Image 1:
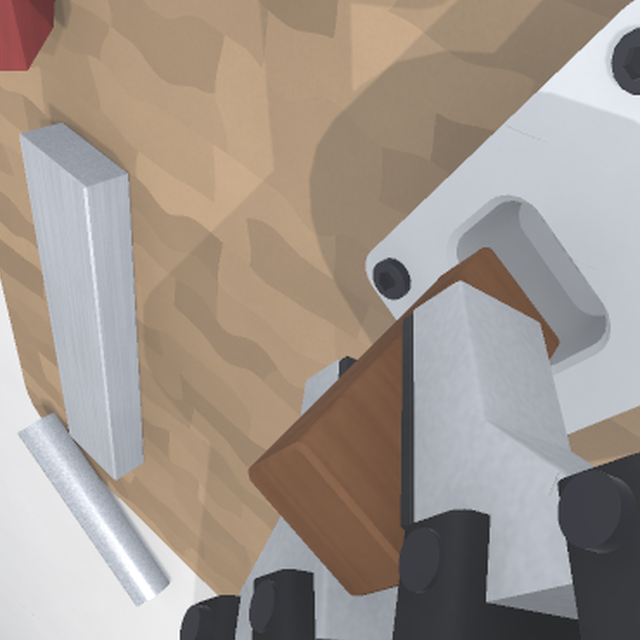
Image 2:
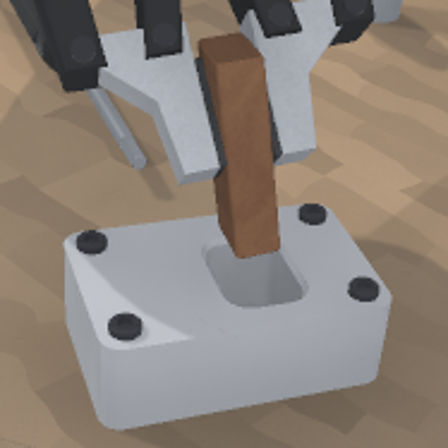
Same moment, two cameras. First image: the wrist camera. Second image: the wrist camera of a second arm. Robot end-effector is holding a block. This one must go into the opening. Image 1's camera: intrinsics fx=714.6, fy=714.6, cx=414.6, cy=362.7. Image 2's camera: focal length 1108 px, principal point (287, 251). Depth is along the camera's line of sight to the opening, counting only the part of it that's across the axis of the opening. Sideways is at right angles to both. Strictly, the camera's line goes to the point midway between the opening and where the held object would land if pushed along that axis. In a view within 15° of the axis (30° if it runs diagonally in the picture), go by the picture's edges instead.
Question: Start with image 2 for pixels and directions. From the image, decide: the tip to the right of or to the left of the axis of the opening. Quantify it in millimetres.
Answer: 1.6 mm left
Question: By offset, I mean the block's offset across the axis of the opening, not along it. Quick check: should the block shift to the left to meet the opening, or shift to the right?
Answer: It should shift to the right.
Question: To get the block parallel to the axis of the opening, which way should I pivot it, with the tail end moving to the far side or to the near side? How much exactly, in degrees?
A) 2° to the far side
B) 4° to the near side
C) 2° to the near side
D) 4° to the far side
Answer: B
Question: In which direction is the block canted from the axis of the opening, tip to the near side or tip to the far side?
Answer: Near side
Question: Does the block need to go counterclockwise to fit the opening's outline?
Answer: Yes
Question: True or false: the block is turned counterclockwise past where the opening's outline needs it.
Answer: False
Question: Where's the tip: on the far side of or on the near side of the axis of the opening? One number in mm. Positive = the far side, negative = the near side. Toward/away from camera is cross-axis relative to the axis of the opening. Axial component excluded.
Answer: -0.7
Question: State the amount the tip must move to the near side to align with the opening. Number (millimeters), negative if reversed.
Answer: -0.7
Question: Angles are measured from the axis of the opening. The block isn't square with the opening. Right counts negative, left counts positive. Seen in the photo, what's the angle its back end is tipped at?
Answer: 10°
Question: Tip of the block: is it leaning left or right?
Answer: Right.
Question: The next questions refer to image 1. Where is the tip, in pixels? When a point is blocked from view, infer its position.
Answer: (499, 309)
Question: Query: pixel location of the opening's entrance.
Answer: (523, 290)
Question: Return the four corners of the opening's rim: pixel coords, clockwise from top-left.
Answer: (441, 251), (514, 190), (615, 335), (531, 378)
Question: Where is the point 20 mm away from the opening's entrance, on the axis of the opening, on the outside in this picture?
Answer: (436, 357)
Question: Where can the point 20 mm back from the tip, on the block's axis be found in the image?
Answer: (431, 395)
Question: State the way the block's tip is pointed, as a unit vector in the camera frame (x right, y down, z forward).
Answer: [0.45, -0.51, 0.73]
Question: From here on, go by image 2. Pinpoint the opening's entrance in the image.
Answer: (254, 269)
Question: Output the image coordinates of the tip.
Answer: (249, 238)
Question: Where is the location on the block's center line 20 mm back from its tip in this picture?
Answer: (240, 148)
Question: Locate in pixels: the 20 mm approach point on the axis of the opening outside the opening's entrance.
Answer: (262, 187)
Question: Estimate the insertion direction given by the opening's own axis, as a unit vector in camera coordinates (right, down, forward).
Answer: [-0.10, 0.81, 0.57]
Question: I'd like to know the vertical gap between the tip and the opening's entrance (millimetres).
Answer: 8.1
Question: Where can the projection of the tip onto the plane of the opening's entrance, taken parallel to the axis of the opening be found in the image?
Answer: (246, 270)
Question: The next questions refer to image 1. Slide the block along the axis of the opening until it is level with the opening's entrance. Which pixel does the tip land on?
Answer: (532, 284)
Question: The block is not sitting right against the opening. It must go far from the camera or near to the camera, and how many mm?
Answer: Far from the camera, by 1.8 mm.
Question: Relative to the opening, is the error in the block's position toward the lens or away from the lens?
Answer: Toward the lens
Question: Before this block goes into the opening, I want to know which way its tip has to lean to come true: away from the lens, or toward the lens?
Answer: Toward the lens
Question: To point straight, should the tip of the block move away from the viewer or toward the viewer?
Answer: toward
